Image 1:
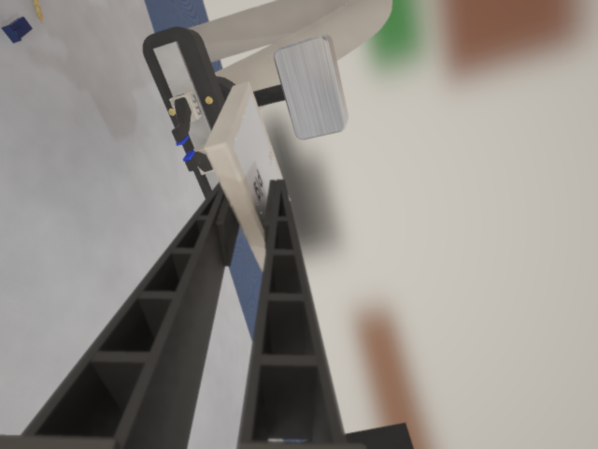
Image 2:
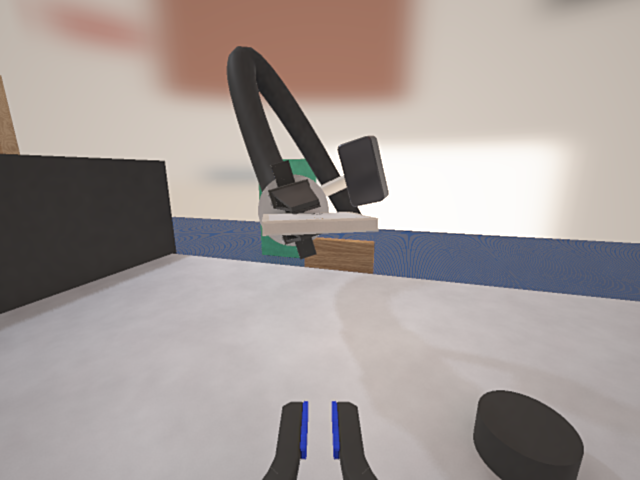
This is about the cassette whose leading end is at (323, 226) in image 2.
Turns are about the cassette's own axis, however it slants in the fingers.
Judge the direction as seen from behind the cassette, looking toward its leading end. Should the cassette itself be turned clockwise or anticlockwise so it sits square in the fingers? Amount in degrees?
15 degrees clockwise
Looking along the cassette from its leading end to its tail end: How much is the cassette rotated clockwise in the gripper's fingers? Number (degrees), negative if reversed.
15
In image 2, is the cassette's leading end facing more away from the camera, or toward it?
Toward
